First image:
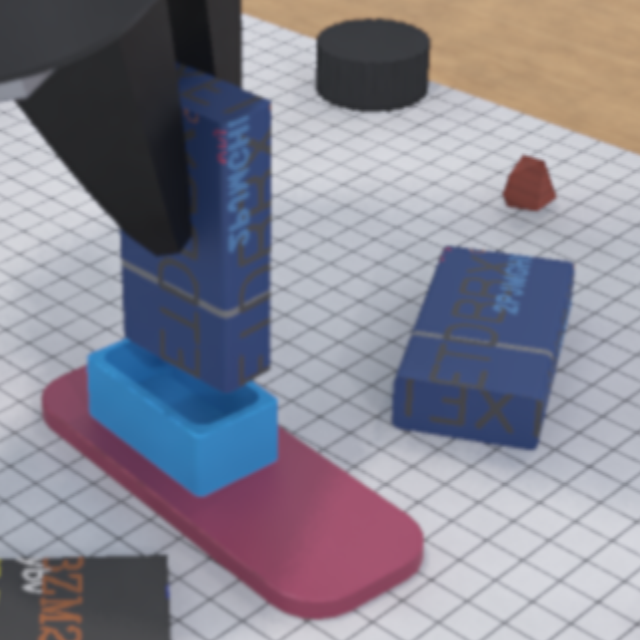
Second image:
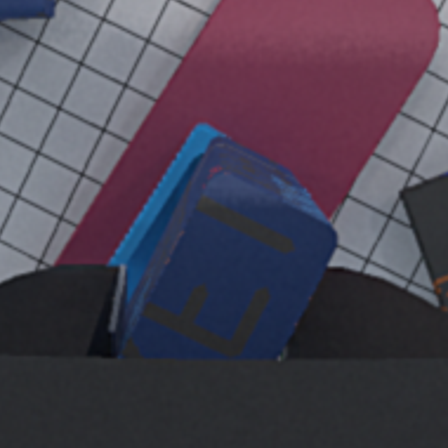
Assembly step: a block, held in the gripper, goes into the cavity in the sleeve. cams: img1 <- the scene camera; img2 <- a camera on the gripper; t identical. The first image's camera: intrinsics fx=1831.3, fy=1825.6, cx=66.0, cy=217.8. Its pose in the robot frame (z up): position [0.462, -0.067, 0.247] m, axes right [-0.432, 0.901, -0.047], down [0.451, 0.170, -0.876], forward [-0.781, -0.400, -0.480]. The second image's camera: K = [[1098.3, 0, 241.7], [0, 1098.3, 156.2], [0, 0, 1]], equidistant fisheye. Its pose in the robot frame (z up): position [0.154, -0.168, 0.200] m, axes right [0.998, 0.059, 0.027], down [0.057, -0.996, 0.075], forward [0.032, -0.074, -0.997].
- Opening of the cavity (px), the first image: [180, 376]
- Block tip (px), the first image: [196, 351]
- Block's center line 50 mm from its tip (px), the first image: [192, 144]
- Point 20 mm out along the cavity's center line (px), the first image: [178, 298]
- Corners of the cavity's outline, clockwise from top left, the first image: [97, 355], [162, 327], [266, 398], [200, 429]
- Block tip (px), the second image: [208, 246]
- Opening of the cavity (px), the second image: [190, 266]
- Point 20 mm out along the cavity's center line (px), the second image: [187, 290]
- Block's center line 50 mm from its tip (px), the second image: [206, 317]
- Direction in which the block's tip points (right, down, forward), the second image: [-0.03, -0.08, 1.00]
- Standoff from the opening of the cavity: 9.4 mm
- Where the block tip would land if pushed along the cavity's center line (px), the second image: [208, 237]
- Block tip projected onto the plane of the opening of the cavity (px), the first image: [196, 387]
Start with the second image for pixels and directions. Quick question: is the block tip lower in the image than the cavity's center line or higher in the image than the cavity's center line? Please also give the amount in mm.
Higher, 4.8 mm
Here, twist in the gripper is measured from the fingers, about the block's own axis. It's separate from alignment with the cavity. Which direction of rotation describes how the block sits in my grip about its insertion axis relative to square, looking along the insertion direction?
Clockwise
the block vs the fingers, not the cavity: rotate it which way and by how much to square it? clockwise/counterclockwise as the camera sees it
counterclockwise, 26°
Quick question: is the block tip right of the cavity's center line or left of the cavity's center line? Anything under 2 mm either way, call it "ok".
Right
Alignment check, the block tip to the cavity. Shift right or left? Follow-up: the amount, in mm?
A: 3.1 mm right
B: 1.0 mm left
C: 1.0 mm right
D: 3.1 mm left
D
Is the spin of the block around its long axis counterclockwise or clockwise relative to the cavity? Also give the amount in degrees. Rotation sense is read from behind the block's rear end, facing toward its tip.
Counterclockwise, 6°
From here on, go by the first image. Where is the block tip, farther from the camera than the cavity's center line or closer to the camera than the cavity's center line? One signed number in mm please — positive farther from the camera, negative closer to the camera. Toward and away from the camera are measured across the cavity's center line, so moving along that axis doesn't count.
-4.5
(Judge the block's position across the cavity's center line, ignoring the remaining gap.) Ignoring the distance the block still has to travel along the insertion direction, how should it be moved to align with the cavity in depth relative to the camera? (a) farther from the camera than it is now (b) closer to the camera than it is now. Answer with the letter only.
a
